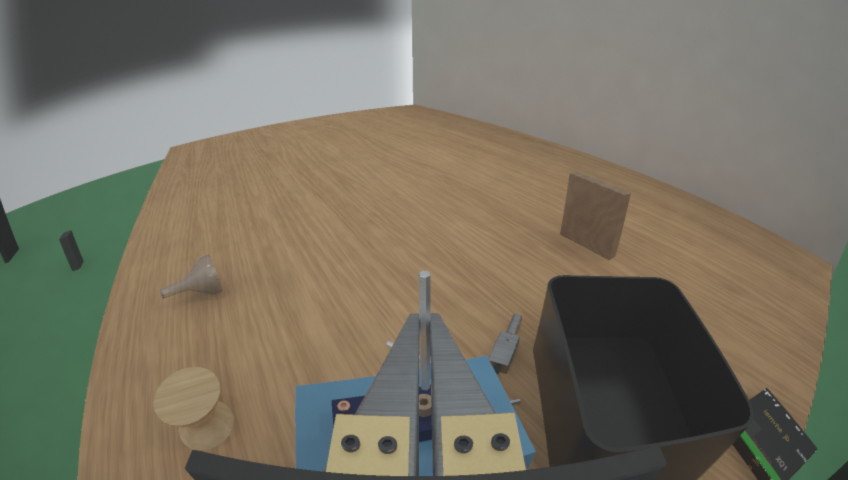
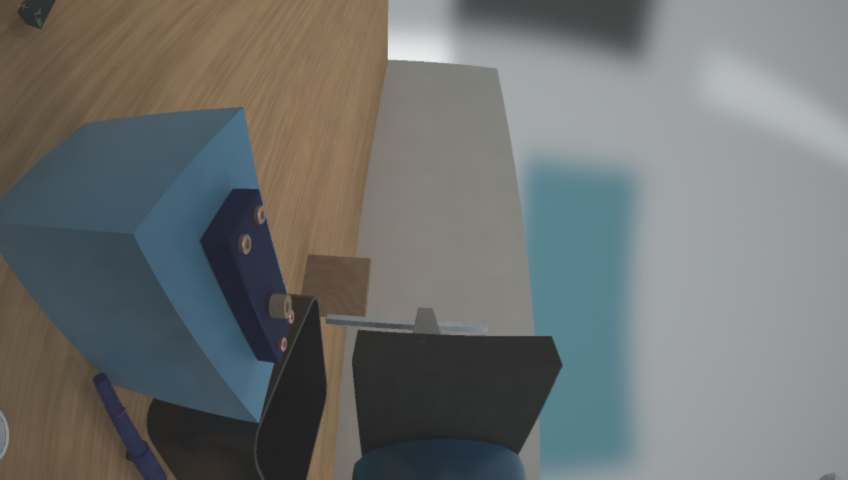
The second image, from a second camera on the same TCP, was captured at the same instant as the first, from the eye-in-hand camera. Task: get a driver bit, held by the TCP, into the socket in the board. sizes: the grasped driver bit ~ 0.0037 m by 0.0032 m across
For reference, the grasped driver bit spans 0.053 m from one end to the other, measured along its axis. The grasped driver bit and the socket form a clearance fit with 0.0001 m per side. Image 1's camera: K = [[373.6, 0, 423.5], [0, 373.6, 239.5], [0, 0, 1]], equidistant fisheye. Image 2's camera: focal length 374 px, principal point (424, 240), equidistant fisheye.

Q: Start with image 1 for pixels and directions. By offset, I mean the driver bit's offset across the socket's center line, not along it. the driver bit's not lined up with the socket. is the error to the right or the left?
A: to the right
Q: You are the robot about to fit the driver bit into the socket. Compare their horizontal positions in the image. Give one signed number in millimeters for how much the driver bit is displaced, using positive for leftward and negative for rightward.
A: -0.7 mm
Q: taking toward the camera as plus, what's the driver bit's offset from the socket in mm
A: +3.6 mm
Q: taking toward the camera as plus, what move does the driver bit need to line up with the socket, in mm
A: -3.6 mm
